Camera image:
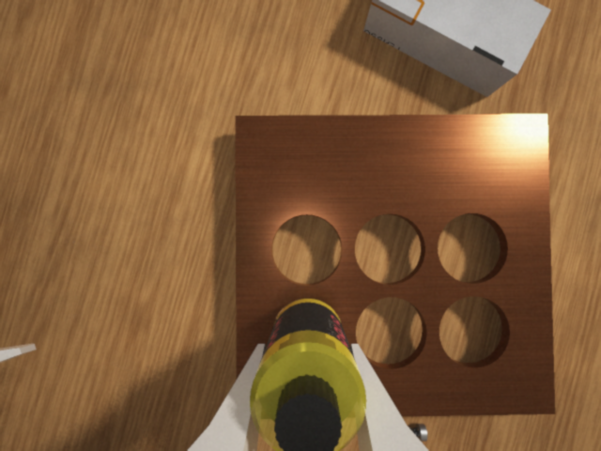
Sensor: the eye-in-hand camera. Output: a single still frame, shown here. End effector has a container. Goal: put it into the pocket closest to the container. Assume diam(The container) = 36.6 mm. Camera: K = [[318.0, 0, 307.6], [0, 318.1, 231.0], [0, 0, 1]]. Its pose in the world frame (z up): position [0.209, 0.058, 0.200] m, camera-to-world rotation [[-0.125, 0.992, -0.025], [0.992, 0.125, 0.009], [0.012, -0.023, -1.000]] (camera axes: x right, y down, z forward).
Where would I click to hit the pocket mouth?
(307, 334)
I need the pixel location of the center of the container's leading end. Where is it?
(308, 331)
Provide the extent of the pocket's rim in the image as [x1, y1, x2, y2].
[272, 298, 342, 369]
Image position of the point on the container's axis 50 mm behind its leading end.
(308, 370)
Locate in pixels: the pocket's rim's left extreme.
(271, 335)
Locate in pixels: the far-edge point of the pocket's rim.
(308, 370)
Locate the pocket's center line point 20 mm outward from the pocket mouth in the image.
(308, 346)
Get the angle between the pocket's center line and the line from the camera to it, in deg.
16.6°
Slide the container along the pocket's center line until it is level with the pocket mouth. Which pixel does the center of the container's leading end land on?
(307, 327)
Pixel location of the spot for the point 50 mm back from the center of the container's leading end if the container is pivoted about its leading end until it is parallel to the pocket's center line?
(309, 370)
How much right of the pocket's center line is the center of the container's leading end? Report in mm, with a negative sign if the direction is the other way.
0
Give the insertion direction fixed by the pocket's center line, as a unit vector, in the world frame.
[0.00, 0.00, -1.00]
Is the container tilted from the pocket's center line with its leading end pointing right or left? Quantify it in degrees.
Right, 0.7°
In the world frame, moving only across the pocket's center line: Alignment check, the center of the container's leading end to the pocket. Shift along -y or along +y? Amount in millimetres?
0 mm
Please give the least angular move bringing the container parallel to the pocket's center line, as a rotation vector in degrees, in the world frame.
[-1, 0, 0]
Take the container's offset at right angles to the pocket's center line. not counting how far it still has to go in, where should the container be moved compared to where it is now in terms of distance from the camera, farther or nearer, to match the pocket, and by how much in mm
farther, 3 mm
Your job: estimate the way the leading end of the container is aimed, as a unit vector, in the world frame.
[-0.01, 0.01, -1.00]
